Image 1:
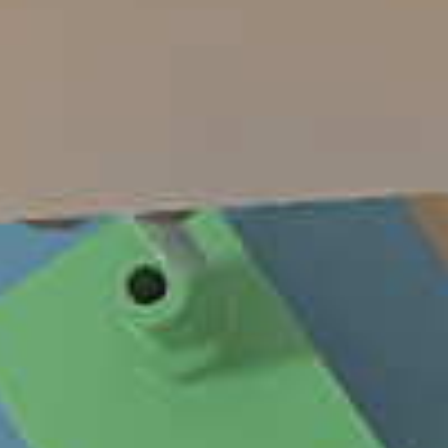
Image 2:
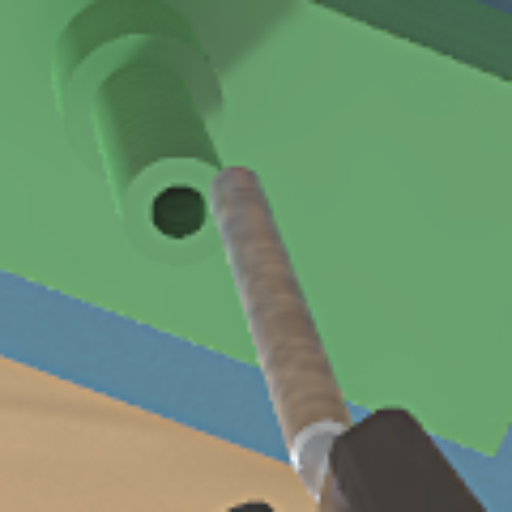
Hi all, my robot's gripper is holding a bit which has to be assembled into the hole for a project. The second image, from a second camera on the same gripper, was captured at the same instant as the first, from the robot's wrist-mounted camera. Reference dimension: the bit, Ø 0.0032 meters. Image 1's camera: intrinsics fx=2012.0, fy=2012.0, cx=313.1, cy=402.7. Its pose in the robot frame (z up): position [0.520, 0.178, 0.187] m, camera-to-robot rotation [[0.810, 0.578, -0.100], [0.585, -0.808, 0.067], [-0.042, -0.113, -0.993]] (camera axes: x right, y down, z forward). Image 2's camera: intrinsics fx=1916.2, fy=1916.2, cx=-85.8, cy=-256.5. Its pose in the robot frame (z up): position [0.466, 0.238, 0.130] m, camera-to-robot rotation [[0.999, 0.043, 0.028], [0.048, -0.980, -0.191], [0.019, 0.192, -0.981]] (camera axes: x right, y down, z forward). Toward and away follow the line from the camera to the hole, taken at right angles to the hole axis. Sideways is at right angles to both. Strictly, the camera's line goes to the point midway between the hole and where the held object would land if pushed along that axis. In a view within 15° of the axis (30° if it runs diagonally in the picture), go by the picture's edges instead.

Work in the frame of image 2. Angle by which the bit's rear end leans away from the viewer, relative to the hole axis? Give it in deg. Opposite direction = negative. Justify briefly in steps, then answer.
If it were straight, the bit would be seen about 26° from end-on
It's seen about 27° from end-on
Its rear end leans 27 - 26 = 1° away from the viewer, so its leading end points toward the viewer
Answer: 1

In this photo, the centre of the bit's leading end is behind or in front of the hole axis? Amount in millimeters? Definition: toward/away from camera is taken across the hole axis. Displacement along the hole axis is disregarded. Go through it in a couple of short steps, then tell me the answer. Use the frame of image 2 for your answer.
Image 2: leading end at (234,189), hole at (179,211)
Image 1: leading end at (187,262), hole at (146,285)
Let g be the gap along the axis, d the offset away from image 2's camera, and s the offset to the right in image 2
s ≈ 3.5 mm
In image 2 it looks -0.2 mm out along the axis: 0.44 g + 0.9 d - 0.03 s = -0.2
In image 1 it looks -0.4 mm out along the axis: 0.21 g - 0.66 d - 0.72 s = -0.4
Solving: g = 3.8 mm, d = -2.0 mm
Answer: 2.0 mm in front
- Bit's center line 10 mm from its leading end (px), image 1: (169,238)
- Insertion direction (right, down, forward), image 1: [0.04, 0.11, 0.99]
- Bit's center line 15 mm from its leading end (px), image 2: (281,322)
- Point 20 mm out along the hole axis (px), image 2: (241,387)
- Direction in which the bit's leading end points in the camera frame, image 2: [0.01, -0.21, 0.98]
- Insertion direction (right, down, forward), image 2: [-0.02, -0.19, 0.98]
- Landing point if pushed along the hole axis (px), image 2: (223,162)
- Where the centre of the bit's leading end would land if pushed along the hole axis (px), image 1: (192,270)
